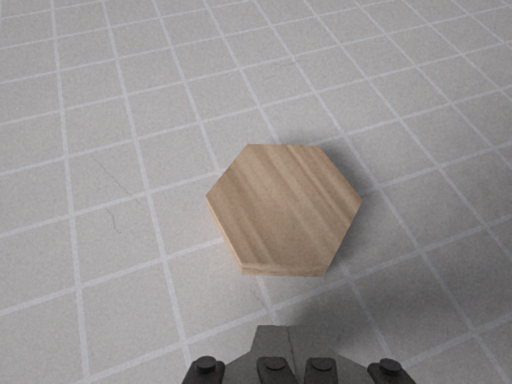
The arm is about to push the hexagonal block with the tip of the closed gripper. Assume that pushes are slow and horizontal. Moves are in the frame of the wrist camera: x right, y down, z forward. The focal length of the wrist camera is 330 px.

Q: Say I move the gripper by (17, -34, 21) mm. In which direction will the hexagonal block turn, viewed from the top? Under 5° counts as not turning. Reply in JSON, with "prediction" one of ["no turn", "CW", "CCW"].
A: {"prediction": "CCW"}
